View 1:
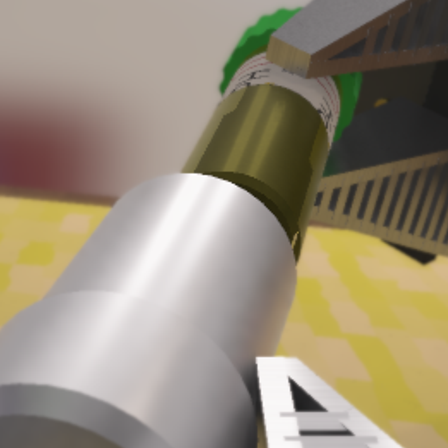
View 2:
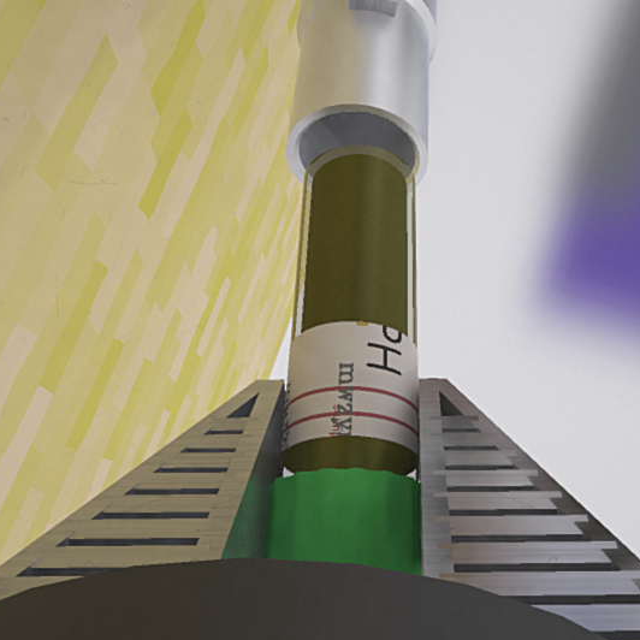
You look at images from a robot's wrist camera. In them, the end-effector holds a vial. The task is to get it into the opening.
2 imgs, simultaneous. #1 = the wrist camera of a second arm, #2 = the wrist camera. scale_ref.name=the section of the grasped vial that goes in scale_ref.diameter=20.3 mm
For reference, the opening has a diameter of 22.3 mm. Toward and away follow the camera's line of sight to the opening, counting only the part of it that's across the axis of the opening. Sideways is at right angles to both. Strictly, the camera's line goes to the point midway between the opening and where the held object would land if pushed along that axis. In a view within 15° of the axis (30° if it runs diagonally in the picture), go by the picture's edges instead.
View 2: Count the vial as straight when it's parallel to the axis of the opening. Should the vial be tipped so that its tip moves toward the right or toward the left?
Its tip should move toward the right.

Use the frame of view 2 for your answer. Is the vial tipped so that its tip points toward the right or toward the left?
Its tip points toward the left.

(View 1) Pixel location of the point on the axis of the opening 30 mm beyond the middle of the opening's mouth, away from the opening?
(239, 184)

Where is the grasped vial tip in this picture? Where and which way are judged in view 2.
(360, 180)

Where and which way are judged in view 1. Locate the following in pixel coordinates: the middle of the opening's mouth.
(194, 269)

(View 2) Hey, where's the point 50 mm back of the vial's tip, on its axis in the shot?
(351, 434)

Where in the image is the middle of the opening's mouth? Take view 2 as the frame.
(357, 159)

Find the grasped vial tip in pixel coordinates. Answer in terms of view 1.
(226, 242)

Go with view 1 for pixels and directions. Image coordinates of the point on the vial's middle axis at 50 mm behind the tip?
(279, 113)

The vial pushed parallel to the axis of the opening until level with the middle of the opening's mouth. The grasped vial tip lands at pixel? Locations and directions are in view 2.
(362, 150)

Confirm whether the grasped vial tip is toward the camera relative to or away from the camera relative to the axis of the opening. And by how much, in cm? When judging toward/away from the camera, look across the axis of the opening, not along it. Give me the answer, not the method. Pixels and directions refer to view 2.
toward, 0.25 cm

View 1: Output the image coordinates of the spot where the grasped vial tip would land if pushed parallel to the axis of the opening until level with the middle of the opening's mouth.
(213, 267)

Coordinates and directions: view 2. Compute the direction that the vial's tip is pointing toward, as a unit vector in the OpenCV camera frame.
[-0.01, -0.87, 0.50]

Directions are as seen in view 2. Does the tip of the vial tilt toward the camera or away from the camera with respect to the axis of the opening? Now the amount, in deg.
toward, 1.5 degrees

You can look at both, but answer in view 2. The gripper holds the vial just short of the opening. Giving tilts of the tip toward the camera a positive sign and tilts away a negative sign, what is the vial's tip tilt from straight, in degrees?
+1.5°

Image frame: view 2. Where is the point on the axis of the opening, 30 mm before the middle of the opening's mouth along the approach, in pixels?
(346, 287)
